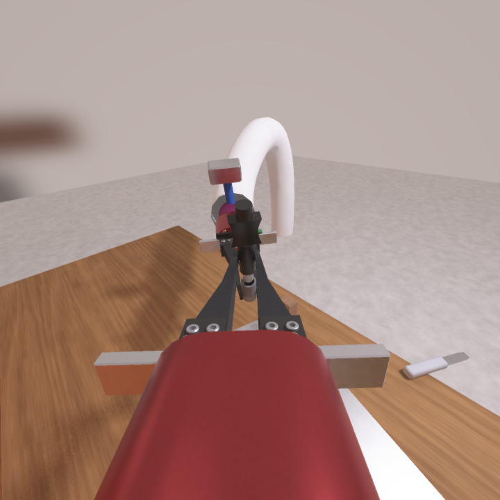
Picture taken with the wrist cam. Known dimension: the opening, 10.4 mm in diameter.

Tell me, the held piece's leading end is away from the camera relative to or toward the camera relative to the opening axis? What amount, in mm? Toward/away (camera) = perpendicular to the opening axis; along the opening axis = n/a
0 mm
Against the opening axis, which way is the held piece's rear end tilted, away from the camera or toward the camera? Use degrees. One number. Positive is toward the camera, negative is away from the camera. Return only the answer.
0
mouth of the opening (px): (248, 281)
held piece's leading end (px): (248, 279)
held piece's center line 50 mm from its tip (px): (245, 237)
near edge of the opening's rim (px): (248, 285)
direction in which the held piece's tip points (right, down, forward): [0.03, 0.68, 0.73]
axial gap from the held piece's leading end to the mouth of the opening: 3 mm
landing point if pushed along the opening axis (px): (248, 281)
